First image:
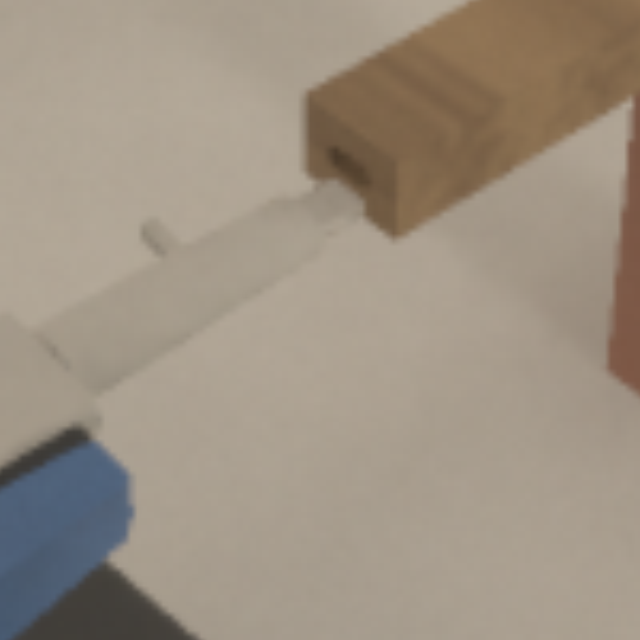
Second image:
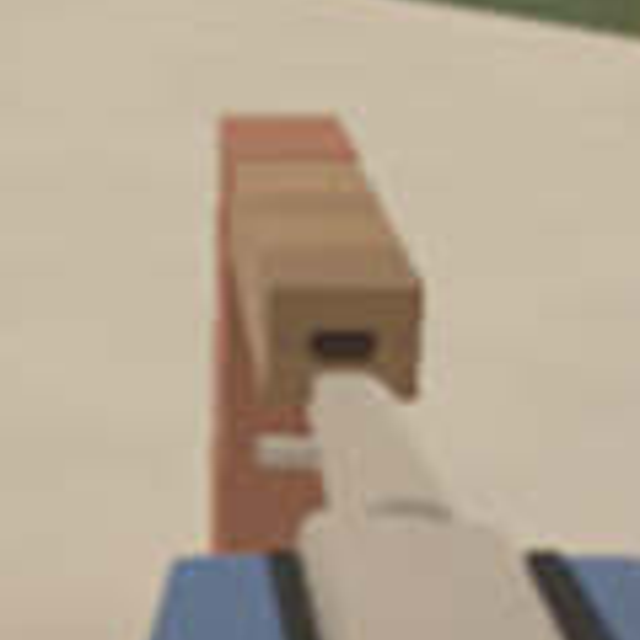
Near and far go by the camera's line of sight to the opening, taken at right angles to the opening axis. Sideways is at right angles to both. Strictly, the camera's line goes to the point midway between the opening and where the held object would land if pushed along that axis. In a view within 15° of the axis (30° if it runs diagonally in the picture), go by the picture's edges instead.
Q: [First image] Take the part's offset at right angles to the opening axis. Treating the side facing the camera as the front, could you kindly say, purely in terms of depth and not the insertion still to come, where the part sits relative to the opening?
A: Behind it
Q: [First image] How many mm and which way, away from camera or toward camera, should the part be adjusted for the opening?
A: 2 mm toward the camera.
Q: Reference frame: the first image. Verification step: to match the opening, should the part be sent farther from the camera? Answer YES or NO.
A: NO
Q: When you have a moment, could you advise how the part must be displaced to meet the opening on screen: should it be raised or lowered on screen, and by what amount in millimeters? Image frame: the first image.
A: Raised, 2 mm
